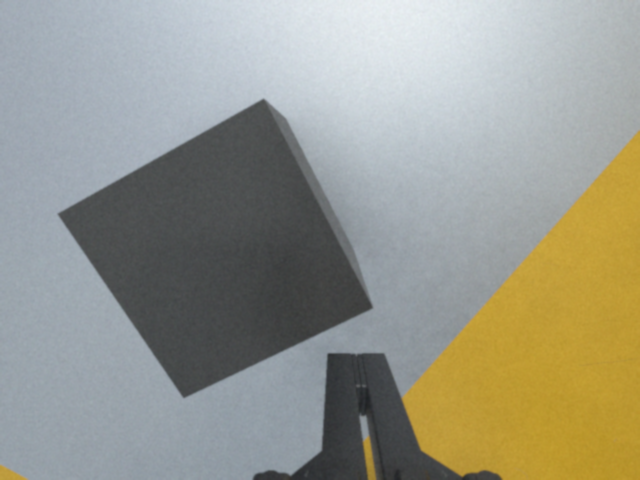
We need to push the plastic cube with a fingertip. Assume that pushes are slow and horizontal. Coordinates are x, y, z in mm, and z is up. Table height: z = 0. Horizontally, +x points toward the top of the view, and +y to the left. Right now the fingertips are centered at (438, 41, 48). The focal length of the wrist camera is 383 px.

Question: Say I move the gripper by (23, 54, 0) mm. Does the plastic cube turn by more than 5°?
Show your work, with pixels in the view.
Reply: The push goes from (355, 367) to (187, 302).
In the view, it goes mostly left.
The center of mass is at (242, 236). Projected to the push's height, it's at (231, 249).
The push's line passes below the center of mass.
Pushing left, below the center of mass, turns it clockwise.
Answer: Yes.

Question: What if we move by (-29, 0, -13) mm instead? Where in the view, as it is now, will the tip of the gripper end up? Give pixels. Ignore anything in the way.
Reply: (350, 415)

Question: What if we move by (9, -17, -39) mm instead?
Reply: (387, 297)

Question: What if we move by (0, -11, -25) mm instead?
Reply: (376, 331)

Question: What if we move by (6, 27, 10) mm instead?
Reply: (268, 369)

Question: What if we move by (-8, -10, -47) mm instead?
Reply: (367, 326)
